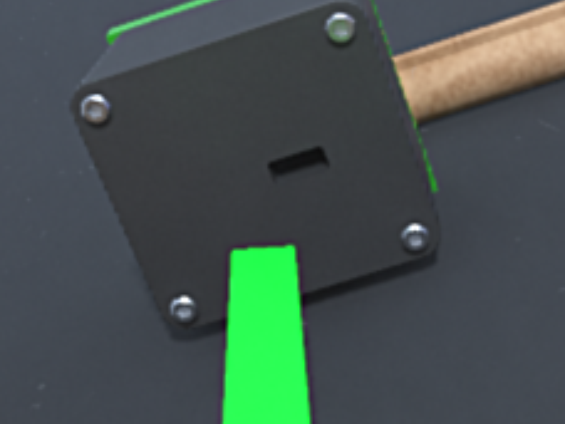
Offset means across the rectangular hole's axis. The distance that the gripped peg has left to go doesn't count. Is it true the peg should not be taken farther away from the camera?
Yes
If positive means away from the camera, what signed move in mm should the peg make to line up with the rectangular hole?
-3.9 mm
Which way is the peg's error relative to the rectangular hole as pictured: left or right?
Left
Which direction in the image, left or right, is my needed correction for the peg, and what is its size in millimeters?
Right, 4.3 mm
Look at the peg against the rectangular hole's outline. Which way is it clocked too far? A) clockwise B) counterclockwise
A
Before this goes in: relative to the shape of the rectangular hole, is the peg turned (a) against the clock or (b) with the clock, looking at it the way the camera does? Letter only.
b
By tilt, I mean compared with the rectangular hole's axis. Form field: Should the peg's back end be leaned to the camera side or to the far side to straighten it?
The back end should be leaned 3° to the far side.
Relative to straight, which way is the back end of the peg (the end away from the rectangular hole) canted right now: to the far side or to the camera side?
Camera side
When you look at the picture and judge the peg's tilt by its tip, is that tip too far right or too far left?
The tip is too far left.
